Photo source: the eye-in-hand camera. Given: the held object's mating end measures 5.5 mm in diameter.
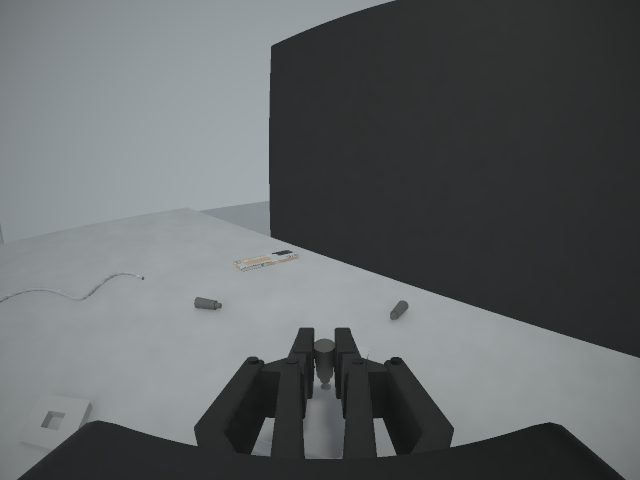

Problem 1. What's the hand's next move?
Swing the held object's rear end 2° right and 2° farther from the camera, pivoting on its tip. Move the held object 0.6 mm right and 3.2 mm farther from the camera. Then push it straight in.
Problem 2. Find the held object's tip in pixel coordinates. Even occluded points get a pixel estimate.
(325, 380)
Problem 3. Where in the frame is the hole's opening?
(325, 386)
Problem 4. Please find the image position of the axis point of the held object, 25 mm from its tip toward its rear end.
(324, 347)
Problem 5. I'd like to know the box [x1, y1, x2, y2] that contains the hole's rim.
[320, 383, 331, 390]
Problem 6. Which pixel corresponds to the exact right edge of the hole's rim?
(331, 386)
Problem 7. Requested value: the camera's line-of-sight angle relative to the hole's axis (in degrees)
45°
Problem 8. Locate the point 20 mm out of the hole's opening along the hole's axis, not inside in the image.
(326, 361)
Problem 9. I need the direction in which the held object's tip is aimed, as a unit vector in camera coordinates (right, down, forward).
[0.02, 0.95, 0.32]
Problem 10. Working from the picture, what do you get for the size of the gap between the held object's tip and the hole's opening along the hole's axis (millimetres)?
8.1 mm
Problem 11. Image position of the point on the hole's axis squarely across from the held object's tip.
(326, 376)
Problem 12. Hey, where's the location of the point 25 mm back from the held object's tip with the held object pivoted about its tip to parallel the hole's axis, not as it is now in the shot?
(326, 346)
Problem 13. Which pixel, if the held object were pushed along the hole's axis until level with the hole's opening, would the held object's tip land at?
(324, 390)
